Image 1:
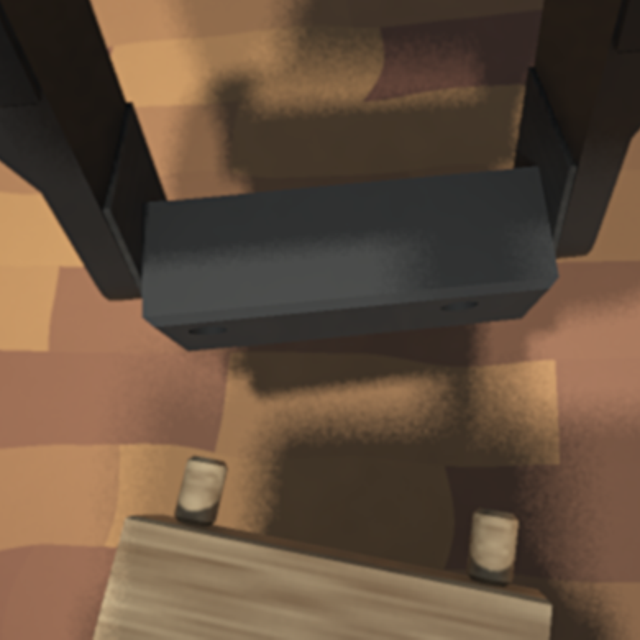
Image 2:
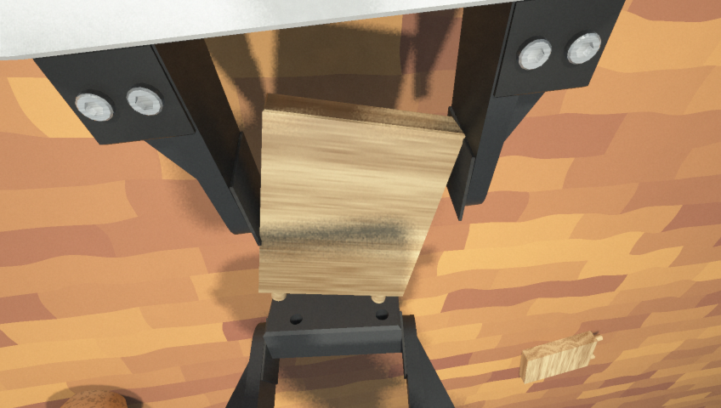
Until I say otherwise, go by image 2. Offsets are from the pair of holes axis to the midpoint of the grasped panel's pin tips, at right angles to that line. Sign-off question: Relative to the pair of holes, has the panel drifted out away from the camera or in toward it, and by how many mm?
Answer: In toward the camera, 7.1 mm
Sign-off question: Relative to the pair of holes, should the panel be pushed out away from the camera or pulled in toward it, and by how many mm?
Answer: Out away from the camera, 7.1 mm
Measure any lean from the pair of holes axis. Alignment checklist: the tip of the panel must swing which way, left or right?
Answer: right
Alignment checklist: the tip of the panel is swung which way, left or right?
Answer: left
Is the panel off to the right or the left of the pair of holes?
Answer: It's off to the left.
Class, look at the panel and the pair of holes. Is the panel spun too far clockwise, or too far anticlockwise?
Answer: anticlockwise
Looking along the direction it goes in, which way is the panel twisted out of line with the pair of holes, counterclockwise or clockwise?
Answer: It's twisted 7° counterclockwise out of line.
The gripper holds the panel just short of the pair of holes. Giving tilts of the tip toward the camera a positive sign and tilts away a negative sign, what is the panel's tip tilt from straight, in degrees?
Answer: -4°
